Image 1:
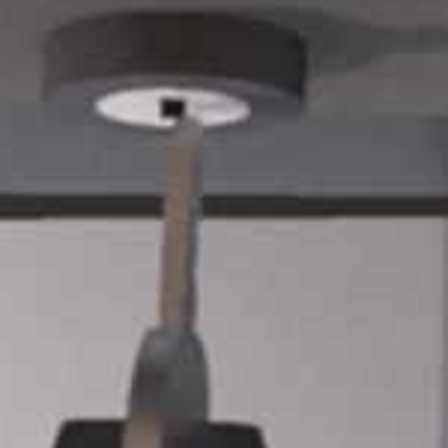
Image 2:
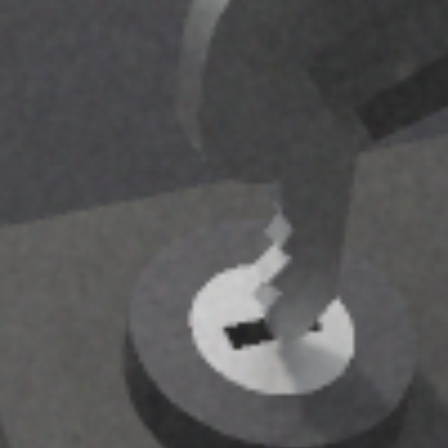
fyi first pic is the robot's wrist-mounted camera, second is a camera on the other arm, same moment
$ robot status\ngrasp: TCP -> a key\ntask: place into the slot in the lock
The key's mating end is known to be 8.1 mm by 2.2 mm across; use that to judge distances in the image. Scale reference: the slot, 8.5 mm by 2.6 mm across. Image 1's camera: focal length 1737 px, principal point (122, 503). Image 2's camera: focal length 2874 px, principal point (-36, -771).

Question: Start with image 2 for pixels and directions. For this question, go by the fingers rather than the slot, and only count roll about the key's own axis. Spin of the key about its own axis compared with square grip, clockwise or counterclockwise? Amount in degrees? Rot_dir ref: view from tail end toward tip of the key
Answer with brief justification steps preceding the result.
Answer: Across its tip, its midline runs from (273, 336) to (296, 327)
Square in the fingers, that would run from (272, 335) to (298, 329)
So it's rolled about 10° counterclockwise
=> 10 degrees counterclockwise
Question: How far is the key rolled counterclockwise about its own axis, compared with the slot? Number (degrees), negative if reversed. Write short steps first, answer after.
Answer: Across its tip, its midline runs from (273, 336) to (296, 327)
Matched to the slot, that would run from (272, 335) to (298, 329)
So it's rolled about 10° counterclockwise
=> 10
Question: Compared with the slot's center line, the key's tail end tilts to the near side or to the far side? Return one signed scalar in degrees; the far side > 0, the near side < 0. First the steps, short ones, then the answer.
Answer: If it were straight, the key would be seen about 43° from end-on
It's seen about 45° from end-on
Its tail end leans 45 - 43 = 2° to the far side, so its tip points to the near side
=> 2
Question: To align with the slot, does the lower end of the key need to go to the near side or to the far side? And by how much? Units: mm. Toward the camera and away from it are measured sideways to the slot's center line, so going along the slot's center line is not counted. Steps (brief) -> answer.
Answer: Image 2: tip at (285, 332), slot at (272, 328)
Image 1: tip at (189, 119), slot at (172, 108)
Let g be the gap along the axis, d the offset away from image 2's camera, and s the offset to the right in image 2
s ≈ 1.1 mm
In image 2 it looks -0.1 mm out along the axis: 0.69 g + 0.73 d = -0.1
In image 1 it looks 1.0 mm out along the axis: 0.97 g - 0.12 d - 0.2 s = 1.0
Solving: g = 1.1 mm, d = -1.2 mm
=> 1.2 mm to the far side
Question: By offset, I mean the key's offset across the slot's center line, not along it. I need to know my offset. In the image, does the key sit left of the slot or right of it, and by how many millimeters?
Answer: Right of it, 1.1 mm
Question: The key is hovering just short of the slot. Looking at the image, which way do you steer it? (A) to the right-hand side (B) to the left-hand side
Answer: B
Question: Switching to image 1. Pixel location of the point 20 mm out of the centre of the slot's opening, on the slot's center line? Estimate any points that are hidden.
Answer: (166, 324)
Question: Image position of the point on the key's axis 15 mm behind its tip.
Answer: (180, 281)
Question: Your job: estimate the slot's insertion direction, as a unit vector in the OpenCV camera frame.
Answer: [0.03, -1.00, 0.01]
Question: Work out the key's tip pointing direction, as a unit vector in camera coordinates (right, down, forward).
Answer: [0.06, -1.00, 0.01]
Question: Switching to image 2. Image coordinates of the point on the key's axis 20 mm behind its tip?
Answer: (311, 151)
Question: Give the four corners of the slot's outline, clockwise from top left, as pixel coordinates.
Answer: (221, 327), (311, 307), (323, 329), (233, 350)
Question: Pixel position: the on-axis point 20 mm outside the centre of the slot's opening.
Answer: (299, 153)
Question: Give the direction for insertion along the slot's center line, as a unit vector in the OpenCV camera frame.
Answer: [-0.07, 0.89, 0.45]
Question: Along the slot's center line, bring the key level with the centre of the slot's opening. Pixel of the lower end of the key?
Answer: (283, 341)
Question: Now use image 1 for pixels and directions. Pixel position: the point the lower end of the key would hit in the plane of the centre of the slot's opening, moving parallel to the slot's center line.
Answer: (189, 107)
